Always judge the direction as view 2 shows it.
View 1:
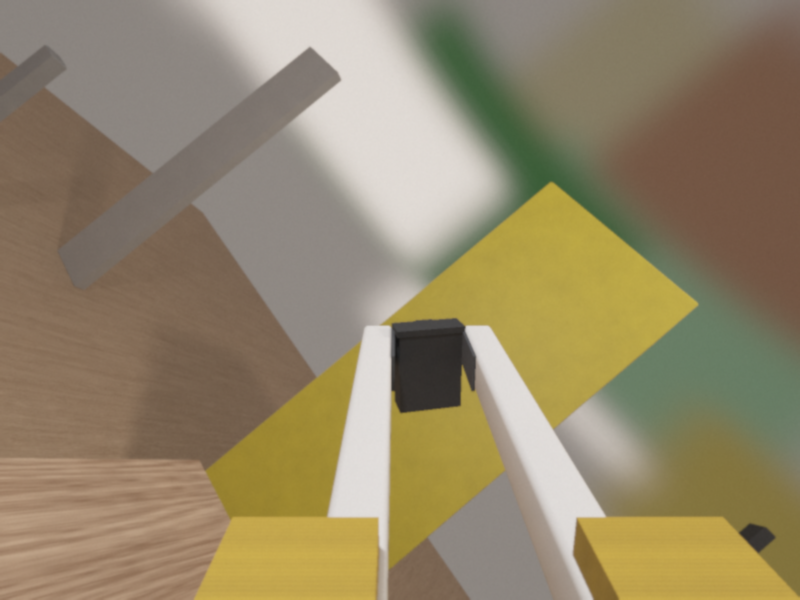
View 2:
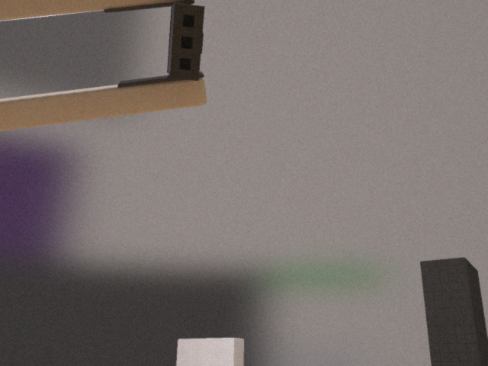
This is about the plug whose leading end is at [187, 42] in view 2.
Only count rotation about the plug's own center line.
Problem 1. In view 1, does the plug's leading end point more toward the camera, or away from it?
away
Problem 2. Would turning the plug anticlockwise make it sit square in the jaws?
yes
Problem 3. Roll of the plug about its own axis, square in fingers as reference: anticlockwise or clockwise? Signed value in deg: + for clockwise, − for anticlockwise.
12
